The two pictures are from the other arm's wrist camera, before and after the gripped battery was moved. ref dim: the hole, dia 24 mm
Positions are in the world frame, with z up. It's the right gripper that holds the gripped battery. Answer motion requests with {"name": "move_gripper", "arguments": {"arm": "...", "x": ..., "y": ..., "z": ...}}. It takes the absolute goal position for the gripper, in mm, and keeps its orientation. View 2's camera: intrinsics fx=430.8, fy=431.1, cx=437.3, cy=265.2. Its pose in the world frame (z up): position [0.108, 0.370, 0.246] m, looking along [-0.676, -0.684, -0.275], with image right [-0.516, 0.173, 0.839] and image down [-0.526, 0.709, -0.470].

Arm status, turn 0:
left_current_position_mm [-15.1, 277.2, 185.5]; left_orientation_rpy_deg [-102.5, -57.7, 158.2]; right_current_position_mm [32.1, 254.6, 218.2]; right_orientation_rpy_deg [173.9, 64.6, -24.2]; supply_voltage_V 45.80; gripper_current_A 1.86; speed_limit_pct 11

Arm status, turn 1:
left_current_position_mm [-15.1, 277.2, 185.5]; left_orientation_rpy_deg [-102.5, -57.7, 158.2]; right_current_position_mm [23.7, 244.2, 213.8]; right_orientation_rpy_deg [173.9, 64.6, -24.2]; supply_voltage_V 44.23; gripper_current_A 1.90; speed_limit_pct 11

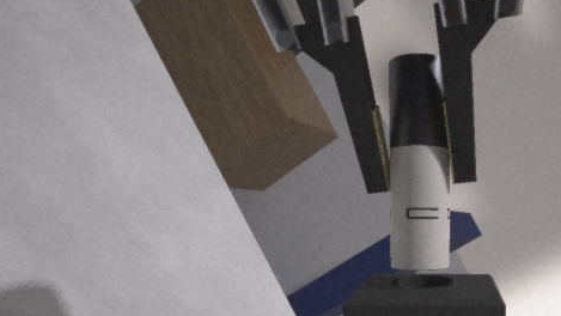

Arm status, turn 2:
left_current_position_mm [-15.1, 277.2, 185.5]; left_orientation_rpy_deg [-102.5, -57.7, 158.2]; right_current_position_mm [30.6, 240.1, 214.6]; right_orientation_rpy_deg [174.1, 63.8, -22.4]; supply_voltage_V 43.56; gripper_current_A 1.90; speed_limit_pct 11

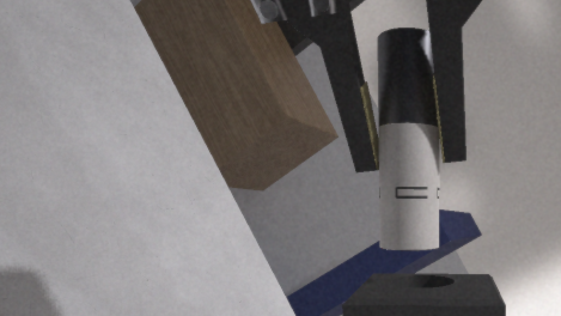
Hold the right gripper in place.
{"name": "move_gripper", "arguments": {"arm": "right", "x": 30.6, "y": 240.1, "z": 214.6}}
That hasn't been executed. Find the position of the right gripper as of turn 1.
[23.7, 244.2, 213.8]
